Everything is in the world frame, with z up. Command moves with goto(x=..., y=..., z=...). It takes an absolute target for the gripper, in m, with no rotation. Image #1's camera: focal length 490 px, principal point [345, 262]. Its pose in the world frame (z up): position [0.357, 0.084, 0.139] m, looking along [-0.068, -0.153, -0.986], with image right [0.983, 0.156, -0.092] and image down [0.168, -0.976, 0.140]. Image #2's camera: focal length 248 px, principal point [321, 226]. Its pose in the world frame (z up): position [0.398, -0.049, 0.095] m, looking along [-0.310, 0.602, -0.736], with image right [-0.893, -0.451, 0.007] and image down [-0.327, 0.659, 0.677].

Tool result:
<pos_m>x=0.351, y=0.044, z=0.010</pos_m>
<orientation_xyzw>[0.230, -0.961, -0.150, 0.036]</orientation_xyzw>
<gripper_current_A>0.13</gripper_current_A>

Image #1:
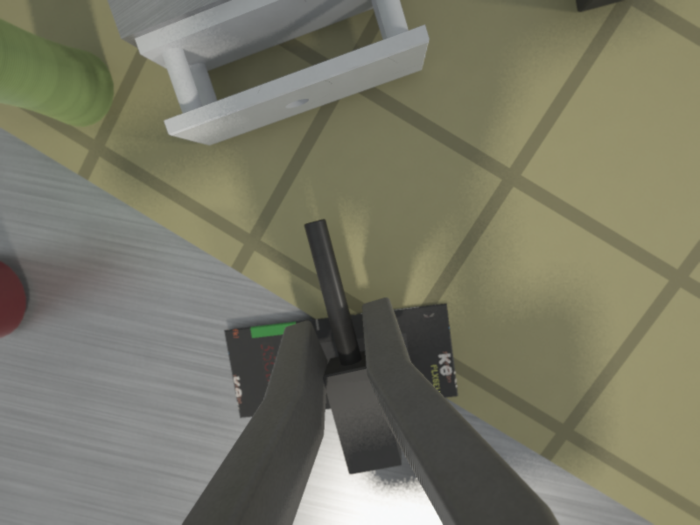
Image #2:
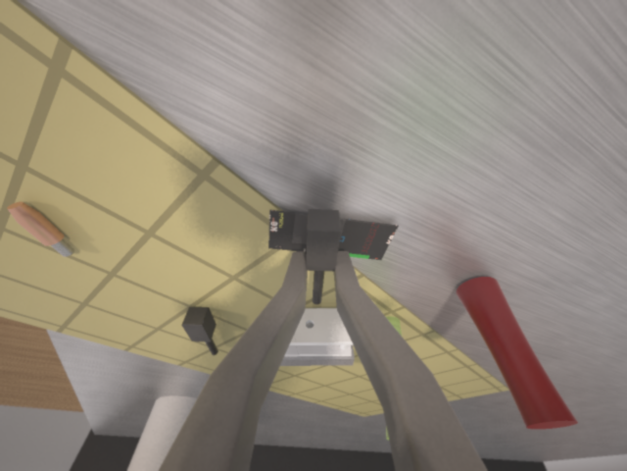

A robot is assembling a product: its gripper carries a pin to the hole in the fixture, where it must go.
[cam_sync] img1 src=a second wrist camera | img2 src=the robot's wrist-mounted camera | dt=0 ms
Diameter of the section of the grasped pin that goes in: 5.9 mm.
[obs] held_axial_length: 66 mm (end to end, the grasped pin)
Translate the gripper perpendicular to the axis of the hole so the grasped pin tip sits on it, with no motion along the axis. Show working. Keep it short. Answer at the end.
Now at x=0.351, y=0.044, z=0.010
Move by x=0.005, y=0.002, z=0.001
x: 0.351 + 0.005 = 0.356
y: 0.044 + 0.002 = 0.046
z: 0.010 + 0.001 = 0.011
So: goto(x=0.356, y=0.046, z=0.011)
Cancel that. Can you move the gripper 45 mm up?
goto(x=0.351, y=0.044, z=0.055)
